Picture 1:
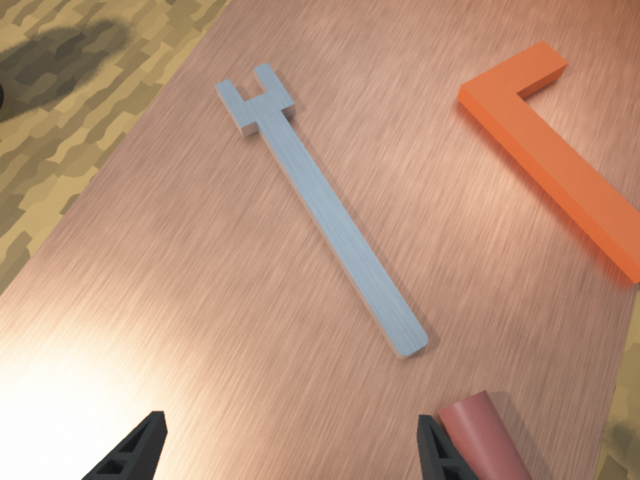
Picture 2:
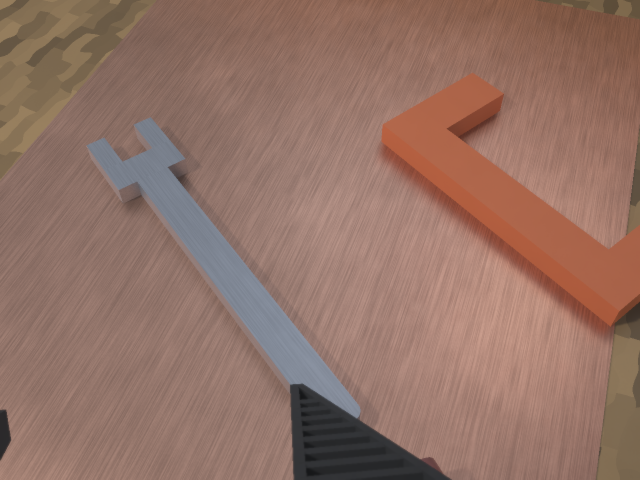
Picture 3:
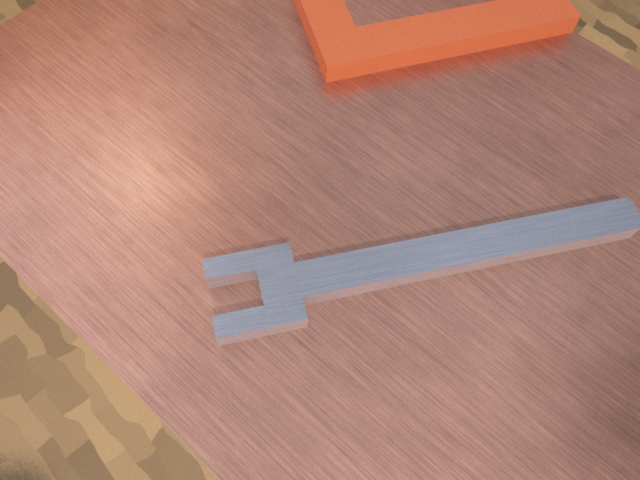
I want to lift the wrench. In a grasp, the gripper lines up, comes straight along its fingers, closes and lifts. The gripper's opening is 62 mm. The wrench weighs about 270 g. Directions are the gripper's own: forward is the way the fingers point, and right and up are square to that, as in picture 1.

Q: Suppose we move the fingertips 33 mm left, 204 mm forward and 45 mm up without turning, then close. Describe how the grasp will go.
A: The fingers miss it, and close on air.

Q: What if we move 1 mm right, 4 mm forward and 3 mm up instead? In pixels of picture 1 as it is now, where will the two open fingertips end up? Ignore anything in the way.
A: (171, 399) and (418, 403)

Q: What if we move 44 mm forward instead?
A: (207, 318) and (396, 320)

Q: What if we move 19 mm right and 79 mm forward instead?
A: (277, 266) and (435, 267)

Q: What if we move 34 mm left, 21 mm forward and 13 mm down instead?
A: (82, 396) and (288, 400)
